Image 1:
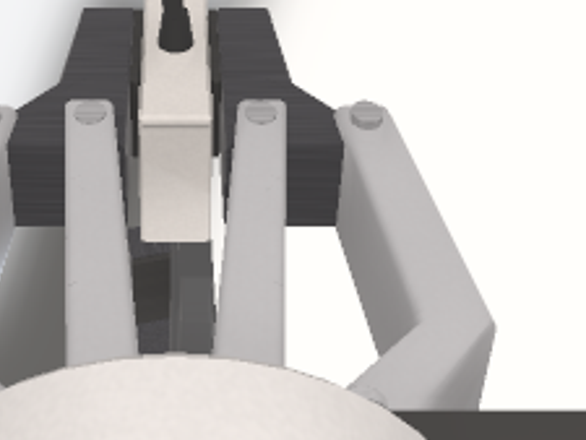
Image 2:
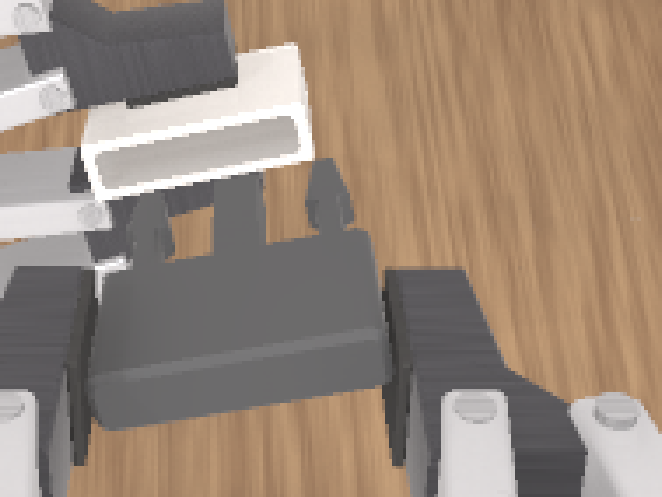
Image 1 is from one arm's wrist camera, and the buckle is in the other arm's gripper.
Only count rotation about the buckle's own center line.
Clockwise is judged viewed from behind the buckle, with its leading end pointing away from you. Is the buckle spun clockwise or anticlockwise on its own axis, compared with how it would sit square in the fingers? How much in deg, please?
Anticlockwise, 12.3°
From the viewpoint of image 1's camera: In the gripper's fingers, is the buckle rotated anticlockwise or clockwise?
Clockwise
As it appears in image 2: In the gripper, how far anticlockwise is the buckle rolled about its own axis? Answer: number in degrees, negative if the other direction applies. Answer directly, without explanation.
12.3
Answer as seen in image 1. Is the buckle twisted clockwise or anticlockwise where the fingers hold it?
Clockwise
